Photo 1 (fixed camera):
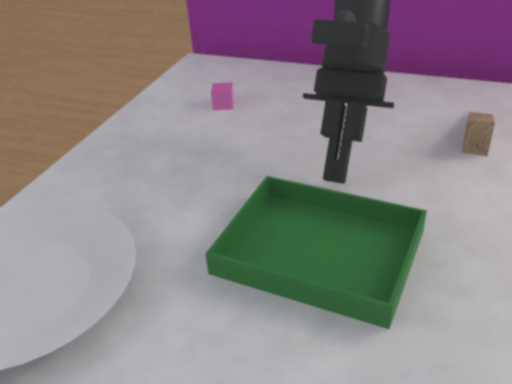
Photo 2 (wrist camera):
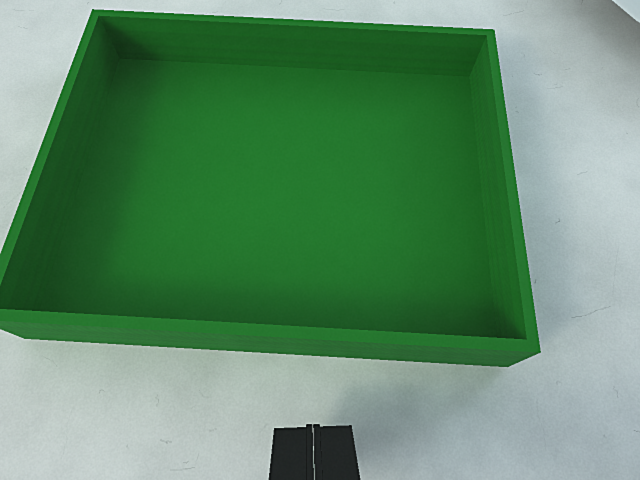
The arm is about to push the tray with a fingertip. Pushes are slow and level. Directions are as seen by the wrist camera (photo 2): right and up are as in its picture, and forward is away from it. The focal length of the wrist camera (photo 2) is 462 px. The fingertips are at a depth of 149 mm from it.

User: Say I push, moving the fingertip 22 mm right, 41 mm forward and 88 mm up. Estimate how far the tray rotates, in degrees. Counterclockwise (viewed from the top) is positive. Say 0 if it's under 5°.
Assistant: 24

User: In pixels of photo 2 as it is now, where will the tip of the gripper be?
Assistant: (368, 194)

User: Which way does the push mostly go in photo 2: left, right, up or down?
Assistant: up

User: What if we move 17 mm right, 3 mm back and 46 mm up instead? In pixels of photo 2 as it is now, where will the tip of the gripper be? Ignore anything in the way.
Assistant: (365, 313)

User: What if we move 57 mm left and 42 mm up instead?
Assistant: (136, 322)

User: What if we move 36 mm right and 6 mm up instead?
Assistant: (426, 435)
